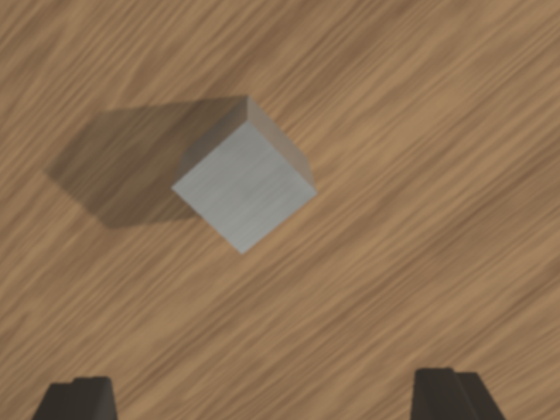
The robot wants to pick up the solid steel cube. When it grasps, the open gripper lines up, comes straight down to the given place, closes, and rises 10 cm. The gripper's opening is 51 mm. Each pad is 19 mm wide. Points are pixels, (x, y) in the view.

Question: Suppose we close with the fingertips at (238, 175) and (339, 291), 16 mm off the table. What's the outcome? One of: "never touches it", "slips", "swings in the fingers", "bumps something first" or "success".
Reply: bumps something first
